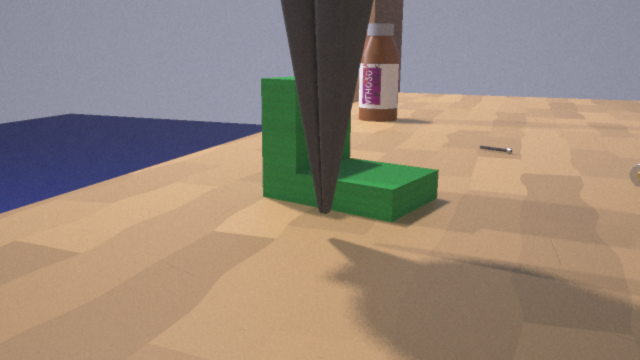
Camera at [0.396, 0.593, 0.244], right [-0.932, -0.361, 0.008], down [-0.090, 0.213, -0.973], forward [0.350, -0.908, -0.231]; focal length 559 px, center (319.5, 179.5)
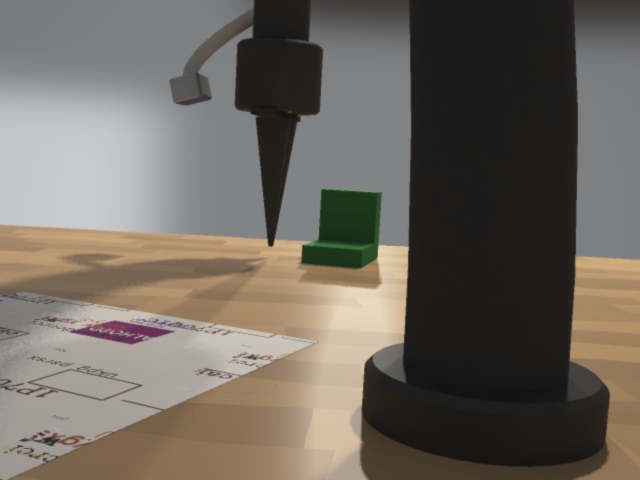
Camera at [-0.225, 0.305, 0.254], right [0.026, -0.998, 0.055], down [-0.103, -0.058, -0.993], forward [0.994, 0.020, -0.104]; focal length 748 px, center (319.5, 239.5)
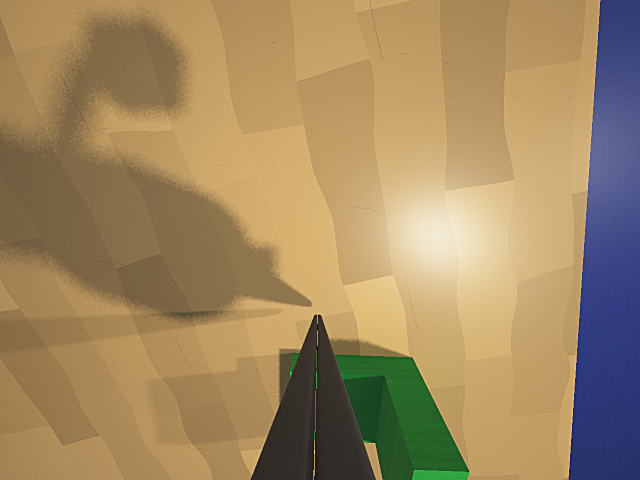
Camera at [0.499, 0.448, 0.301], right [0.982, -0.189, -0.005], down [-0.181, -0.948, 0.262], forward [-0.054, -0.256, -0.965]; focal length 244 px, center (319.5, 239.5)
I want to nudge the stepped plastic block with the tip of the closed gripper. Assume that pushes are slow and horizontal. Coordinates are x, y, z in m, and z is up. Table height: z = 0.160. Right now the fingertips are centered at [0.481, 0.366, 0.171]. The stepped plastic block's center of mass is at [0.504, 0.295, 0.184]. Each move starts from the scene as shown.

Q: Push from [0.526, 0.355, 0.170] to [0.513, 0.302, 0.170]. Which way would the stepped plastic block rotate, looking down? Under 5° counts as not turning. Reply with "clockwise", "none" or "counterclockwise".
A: clockwise

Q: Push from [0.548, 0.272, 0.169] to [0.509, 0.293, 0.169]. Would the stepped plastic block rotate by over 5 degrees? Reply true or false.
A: false

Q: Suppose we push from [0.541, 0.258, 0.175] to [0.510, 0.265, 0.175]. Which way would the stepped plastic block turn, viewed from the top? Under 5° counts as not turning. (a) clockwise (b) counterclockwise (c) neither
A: a
